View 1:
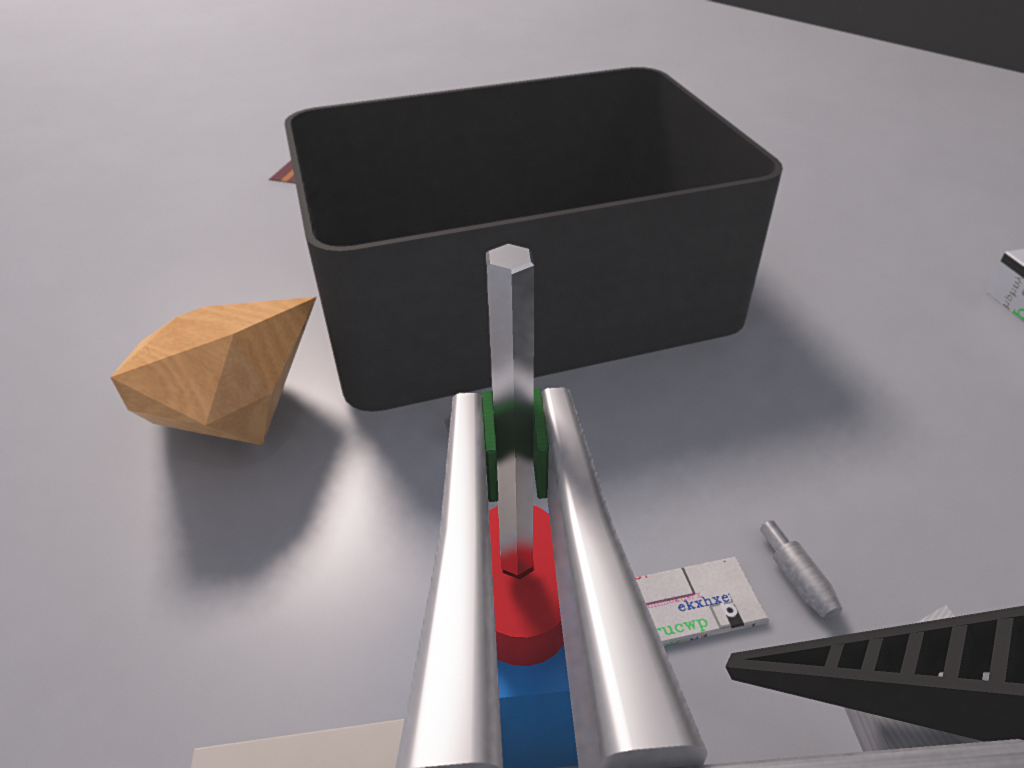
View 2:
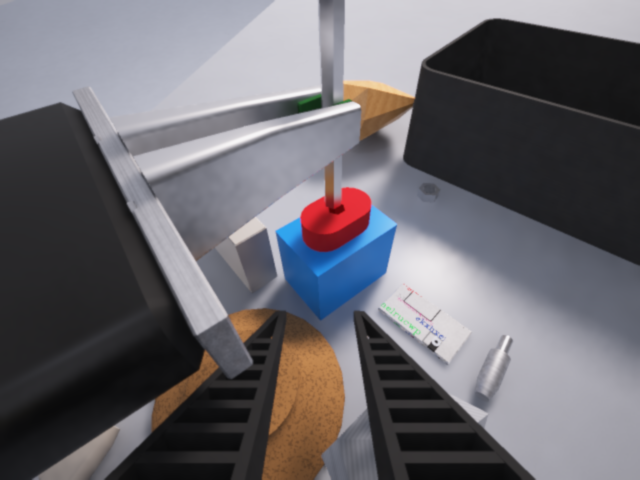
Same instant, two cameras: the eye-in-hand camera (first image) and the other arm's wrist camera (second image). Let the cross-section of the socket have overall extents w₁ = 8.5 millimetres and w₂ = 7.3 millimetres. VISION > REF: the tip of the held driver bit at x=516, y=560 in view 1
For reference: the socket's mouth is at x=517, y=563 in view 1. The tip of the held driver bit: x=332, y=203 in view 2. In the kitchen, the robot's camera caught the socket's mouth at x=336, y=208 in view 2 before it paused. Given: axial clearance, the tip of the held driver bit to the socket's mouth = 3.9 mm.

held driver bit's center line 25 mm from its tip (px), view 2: x=332, y=156
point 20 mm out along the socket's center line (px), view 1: x=516, y=508
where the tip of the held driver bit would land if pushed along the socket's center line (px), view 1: x=516, y=570

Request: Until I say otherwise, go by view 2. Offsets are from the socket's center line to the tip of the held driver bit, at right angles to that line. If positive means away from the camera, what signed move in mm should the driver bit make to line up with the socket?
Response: +0.8 mm

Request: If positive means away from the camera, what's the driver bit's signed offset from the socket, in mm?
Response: -0.8 mm
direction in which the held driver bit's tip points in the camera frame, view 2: [0.04, 0.64, 0.76]
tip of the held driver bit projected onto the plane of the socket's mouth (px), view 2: x=332, y=209

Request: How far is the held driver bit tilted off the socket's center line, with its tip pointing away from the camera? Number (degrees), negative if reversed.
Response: 0

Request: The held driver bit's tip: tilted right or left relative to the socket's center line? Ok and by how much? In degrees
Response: 0°

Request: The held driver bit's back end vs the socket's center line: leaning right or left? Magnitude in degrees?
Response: 0°

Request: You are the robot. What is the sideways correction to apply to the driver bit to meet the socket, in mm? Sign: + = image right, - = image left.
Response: +1.8 mm

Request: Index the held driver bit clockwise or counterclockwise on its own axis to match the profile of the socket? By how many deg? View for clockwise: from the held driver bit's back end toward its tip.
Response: counterclockwise, 1°
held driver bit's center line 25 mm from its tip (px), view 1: x=514, y=489

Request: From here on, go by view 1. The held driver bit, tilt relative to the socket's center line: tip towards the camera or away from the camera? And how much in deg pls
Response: away, 1°
